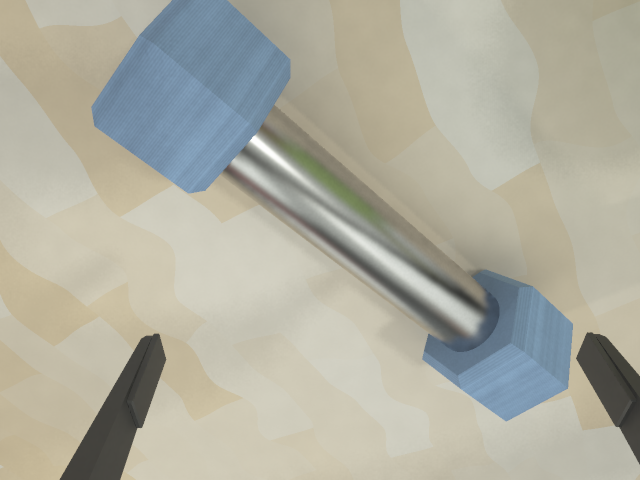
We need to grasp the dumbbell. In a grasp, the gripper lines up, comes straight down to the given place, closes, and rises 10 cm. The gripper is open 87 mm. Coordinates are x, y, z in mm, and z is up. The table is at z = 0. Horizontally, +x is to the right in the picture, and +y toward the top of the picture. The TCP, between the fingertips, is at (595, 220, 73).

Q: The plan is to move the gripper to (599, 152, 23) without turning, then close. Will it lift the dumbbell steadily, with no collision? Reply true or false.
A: false

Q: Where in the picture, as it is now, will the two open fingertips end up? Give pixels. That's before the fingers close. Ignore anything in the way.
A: (243, 374) and (476, 374)

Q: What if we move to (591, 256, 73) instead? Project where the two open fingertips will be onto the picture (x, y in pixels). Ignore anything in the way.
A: (100, 194) and (622, 191)

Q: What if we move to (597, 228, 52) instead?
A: (188, 257) and (558, 256)

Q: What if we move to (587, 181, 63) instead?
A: (167, 420) and (489, 419)

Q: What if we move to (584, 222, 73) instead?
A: (104, 338) and (527, 336)

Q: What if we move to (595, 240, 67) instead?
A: (153, 252) and (597, 250)

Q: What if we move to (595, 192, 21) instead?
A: (222, 288) and (484, 287)
